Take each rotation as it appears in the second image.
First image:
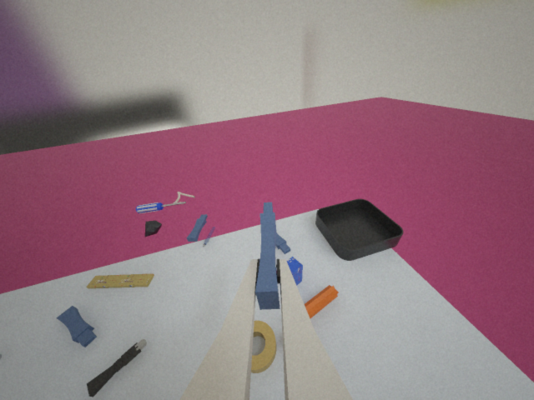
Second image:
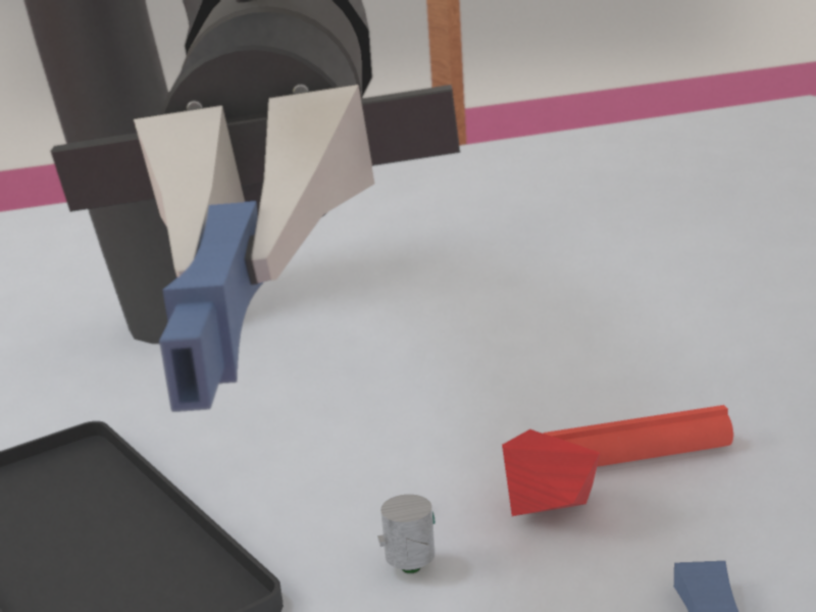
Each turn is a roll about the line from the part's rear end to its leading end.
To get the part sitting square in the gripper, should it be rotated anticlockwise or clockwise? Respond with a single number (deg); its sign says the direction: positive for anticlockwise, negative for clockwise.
+4.5
